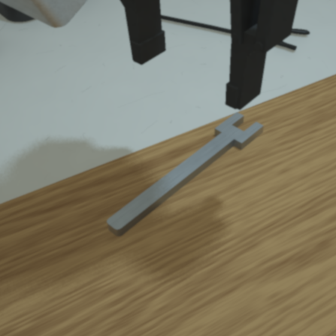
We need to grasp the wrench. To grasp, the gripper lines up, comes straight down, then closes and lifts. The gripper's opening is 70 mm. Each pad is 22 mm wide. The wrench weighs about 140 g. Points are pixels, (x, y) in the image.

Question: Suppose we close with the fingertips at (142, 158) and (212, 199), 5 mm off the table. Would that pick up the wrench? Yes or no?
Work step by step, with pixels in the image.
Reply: Way in: clear.
The fingers overlap it by 3 mm from their tips.
Width at the pads: 13 mm
Once gripped, the pads press on it head-on.
Weight: about 140 g
Center of mass: (194, 164), 21 mm horizontally from the middle of where it's gripped
The pads can hold that.
Answer: Yes
